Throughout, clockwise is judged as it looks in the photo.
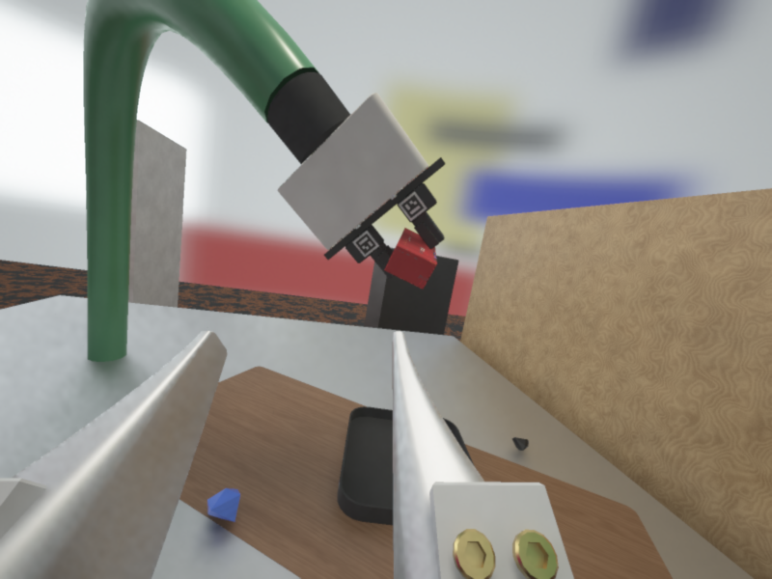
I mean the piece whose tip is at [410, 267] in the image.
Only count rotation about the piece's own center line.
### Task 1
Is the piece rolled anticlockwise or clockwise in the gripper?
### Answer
Anticlockwise

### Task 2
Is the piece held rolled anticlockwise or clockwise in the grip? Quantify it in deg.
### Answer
26° anticlockwise
